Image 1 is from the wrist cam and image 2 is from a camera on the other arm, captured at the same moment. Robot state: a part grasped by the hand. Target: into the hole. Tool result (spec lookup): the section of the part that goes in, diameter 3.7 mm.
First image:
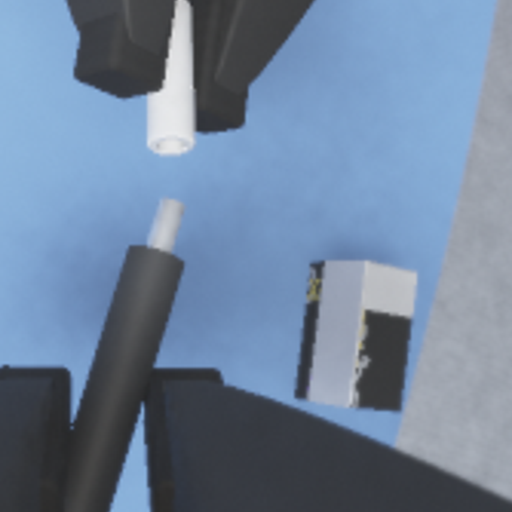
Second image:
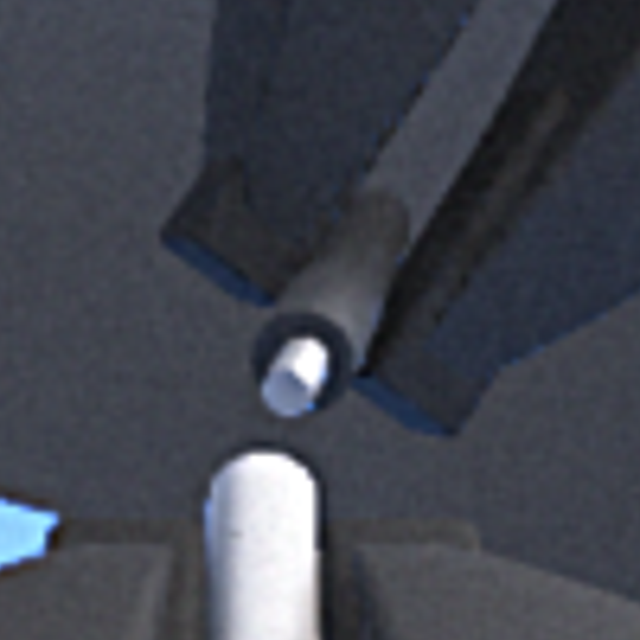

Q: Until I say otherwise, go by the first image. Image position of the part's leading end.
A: [172, 203]

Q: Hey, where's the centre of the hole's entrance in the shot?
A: [171, 146]

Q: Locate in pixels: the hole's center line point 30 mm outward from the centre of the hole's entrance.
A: [173, 351]

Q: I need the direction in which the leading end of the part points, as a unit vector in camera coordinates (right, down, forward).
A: [0.29, -0.93, 0.21]

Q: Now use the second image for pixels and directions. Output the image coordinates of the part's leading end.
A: [287, 391]

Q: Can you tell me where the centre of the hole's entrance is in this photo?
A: [261, 494]

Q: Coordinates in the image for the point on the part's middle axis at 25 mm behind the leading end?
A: [331, 305]

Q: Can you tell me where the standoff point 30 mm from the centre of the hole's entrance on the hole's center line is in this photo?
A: [261, 282]

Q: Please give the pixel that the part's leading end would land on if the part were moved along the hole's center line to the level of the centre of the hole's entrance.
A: [289, 470]

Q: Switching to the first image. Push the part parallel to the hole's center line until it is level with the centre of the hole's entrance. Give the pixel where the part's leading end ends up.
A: [171, 137]

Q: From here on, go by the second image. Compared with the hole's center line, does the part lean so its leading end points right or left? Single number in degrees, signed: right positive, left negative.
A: -9.1

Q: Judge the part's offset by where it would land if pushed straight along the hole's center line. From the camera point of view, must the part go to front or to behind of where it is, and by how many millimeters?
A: To behind, 2.0 mm

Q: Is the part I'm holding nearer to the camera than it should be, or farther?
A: It's nearer than it should be.

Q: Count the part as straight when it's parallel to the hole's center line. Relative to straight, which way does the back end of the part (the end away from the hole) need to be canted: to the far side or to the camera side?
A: Camera side

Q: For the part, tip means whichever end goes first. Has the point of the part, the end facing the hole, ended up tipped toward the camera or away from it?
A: Toward the camera

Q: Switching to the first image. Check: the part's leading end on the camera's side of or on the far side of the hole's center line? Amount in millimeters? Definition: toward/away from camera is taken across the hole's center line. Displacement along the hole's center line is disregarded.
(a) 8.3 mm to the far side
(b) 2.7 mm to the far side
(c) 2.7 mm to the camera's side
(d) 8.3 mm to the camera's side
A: c
